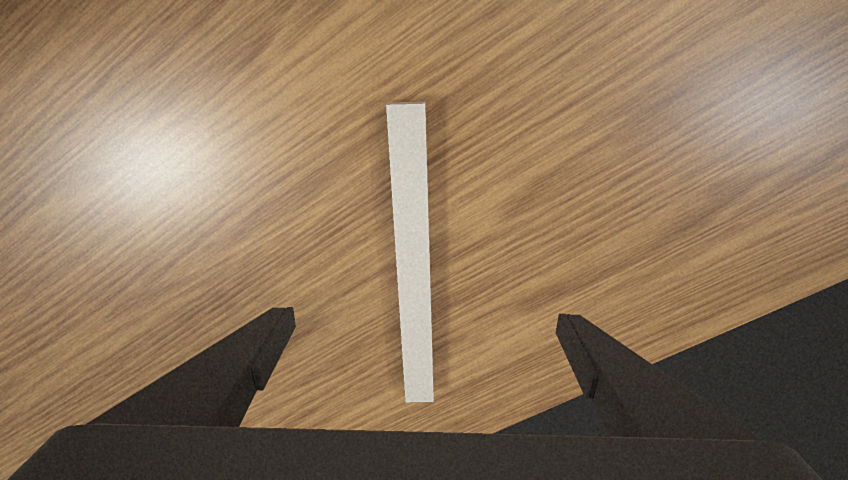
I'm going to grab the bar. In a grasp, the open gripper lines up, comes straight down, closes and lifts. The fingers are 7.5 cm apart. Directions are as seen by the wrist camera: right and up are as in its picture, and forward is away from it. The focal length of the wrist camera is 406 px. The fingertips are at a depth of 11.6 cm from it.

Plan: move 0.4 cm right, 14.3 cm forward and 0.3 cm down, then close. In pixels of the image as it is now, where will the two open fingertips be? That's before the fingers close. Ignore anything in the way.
(372, 278) and (489, 281)

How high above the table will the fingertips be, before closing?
0.6 cm

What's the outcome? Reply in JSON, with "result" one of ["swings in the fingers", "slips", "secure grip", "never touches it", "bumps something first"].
{"result": "secure grip"}

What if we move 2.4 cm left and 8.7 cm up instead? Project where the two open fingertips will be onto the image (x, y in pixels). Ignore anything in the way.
(211, 12) and (472, 16)

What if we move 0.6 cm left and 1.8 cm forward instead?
(294, 306) and (520, 311)
